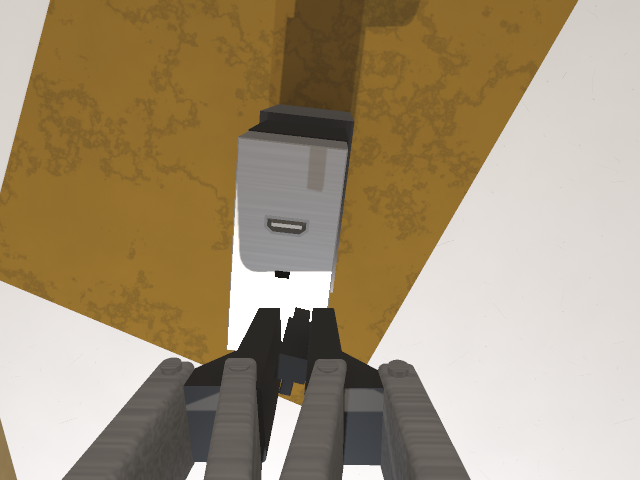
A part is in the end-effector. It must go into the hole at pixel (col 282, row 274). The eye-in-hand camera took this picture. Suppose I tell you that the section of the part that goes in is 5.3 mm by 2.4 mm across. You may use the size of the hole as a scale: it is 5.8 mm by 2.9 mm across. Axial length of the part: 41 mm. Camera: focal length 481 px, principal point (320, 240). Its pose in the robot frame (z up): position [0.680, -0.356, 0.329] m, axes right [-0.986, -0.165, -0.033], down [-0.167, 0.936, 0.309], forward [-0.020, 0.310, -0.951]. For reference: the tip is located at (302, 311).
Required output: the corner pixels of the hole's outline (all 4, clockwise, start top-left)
(274, 270), (290, 272), (289, 279), (274, 277)

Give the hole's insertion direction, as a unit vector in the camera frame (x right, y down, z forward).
[0.03, -0.31, 0.95]

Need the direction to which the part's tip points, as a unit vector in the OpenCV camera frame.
[0.03, -0.20, 0.98]

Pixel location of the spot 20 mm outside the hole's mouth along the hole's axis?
(275, 296)

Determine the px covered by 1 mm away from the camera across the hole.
2.4

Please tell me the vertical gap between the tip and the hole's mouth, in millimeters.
23.7

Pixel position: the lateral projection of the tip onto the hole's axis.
(274, 301)

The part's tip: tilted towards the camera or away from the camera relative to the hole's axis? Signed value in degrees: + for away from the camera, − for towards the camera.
6

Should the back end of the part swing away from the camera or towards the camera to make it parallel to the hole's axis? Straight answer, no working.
away

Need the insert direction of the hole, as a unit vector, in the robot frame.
[0.00, 0.00, -1.00]

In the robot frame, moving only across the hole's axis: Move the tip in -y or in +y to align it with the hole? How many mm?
2.1 mm -y

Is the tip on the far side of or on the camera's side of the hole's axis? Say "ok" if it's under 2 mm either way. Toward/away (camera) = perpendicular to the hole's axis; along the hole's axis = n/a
ok

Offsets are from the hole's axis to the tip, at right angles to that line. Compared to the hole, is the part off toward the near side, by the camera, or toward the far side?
Toward the far side, 1.6 mm.

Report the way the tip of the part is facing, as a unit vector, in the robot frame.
[-0.01, 0.11, -0.99]

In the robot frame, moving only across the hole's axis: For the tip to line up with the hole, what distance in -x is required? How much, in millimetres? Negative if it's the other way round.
-9.8

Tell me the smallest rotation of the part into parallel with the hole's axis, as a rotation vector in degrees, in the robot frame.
[-6, -1, 0]

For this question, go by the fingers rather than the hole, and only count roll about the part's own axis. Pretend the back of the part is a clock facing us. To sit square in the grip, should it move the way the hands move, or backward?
It should move backward, 14°.

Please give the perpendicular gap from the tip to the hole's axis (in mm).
10.0
